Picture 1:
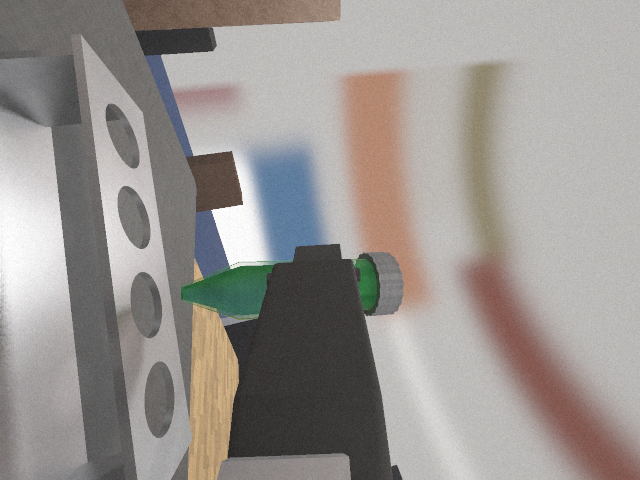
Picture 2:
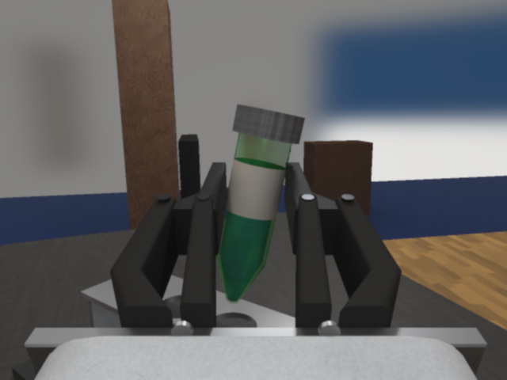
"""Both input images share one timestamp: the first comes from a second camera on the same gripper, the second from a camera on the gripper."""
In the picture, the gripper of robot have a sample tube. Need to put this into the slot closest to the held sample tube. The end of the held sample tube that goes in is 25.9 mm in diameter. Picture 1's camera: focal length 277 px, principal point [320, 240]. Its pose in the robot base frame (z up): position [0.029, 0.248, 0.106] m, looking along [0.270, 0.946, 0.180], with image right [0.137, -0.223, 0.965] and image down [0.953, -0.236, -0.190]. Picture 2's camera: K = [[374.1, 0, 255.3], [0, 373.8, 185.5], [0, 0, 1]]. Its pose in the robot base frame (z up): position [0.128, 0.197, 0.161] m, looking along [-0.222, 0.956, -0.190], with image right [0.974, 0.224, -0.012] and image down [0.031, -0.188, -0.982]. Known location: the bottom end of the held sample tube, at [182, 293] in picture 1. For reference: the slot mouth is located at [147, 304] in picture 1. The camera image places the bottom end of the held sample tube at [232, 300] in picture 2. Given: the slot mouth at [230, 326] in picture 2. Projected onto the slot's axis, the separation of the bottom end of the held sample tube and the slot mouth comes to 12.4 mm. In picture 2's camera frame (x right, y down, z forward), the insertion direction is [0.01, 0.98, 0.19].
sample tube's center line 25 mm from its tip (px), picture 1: [242, 290]
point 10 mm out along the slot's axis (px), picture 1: [173, 298]
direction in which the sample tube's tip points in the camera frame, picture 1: [-0.96, 0.00, -0.28]
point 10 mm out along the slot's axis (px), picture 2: [230, 308]
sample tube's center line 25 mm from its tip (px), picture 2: [241, 255]
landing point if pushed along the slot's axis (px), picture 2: [232, 321]
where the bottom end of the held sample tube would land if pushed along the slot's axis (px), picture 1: [151, 299]
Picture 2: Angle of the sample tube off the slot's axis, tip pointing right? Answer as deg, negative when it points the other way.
-12.1
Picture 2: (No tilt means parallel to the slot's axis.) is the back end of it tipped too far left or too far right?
right
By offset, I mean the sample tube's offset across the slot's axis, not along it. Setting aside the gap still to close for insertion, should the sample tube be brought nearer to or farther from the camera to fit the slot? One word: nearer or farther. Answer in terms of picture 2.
nearer
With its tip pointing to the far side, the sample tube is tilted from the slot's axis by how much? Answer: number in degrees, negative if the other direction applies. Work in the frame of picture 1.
-7.1
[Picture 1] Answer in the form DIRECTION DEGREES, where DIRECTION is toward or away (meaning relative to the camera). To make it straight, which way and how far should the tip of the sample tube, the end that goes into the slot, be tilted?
away 7.1
